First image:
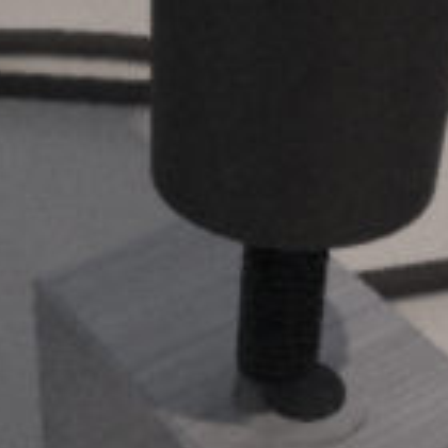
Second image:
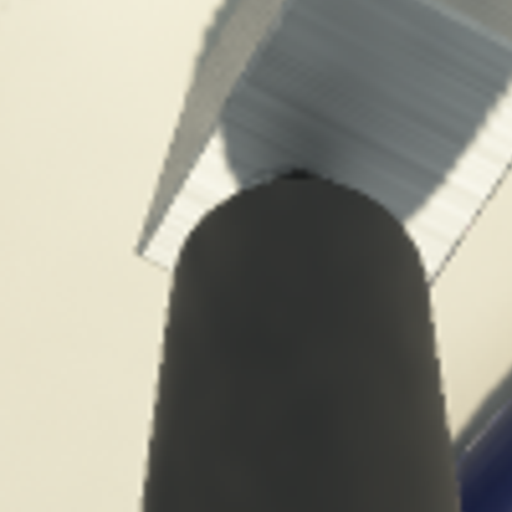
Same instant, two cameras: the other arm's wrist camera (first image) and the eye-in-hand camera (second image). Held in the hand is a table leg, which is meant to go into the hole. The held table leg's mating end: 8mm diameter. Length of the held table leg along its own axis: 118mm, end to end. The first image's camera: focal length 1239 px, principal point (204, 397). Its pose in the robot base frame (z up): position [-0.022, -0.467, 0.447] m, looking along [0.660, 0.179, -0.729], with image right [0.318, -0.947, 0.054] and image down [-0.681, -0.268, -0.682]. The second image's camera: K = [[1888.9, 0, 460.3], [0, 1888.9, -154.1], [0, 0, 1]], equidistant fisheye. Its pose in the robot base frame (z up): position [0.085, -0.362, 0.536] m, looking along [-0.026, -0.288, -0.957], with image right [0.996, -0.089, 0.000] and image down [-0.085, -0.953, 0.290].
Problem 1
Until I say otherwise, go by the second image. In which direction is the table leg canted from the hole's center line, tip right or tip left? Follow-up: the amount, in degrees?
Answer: Left, 4°
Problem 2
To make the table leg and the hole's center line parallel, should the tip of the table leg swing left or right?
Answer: Right
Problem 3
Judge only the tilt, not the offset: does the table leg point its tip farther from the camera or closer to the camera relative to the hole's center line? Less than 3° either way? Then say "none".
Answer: Farther
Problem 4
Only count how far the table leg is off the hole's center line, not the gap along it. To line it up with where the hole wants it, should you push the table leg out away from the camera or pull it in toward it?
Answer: Push out
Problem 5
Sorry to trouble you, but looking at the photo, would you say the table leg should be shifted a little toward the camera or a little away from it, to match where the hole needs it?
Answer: away
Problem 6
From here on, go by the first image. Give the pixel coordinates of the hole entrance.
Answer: (302, 389)
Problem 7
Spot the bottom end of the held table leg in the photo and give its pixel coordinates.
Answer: (276, 365)
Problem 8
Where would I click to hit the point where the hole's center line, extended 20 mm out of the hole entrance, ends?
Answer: (329, 225)
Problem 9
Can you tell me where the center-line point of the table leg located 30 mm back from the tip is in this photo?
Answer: (300, 77)
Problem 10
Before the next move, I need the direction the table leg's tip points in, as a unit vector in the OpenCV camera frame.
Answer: [-0.03, 0.75, 0.66]
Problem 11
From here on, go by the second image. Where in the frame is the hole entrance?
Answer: (291, 225)
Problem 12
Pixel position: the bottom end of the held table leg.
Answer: (299, 202)
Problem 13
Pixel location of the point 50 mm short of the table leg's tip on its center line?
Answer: (300, 454)
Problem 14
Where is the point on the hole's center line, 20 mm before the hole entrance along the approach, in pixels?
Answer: (274, 324)
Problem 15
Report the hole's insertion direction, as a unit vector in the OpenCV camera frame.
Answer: [0.00, -0.29, 0.96]
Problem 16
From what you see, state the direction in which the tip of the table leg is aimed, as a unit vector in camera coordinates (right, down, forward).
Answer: [-0.08, -0.23, 0.97]
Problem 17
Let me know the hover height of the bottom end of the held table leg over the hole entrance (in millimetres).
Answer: 0.8 mm
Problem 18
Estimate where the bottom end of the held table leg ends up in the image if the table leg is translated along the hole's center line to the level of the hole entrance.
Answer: (300, 199)
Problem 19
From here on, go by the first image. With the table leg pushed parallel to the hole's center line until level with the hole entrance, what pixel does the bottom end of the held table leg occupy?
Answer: (275, 371)
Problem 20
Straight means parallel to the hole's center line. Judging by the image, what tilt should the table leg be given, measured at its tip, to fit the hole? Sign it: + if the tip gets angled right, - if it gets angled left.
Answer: -2°
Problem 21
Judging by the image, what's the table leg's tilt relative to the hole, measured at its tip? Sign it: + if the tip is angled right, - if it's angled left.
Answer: 2°
